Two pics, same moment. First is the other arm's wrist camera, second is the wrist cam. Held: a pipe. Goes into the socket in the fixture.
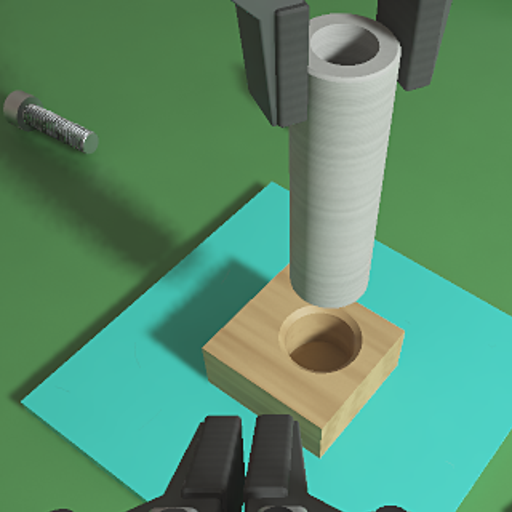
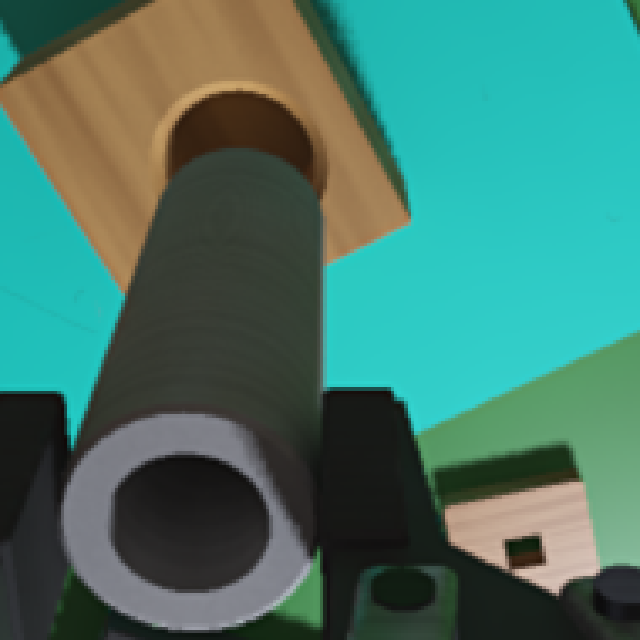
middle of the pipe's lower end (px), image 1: [329, 276]
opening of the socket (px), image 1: [320, 337]
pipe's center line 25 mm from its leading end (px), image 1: [333, 215]
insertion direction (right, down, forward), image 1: [-0.03, 0.51, 0.86]
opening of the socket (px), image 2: [238, 168]
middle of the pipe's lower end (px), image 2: [239, 230]
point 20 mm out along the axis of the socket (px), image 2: [230, 211]
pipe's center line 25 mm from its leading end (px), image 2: [227, 304]
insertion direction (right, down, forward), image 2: [0.00, -0.42, 0.91]
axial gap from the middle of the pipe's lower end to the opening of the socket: 29.3 mm
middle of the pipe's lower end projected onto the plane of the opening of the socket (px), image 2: [251, 165]
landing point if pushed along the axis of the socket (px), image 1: [325, 334]
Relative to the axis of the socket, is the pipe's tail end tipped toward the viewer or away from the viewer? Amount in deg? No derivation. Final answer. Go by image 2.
0°
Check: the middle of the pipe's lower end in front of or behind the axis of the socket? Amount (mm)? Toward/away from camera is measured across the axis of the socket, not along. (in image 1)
1.4 mm behind
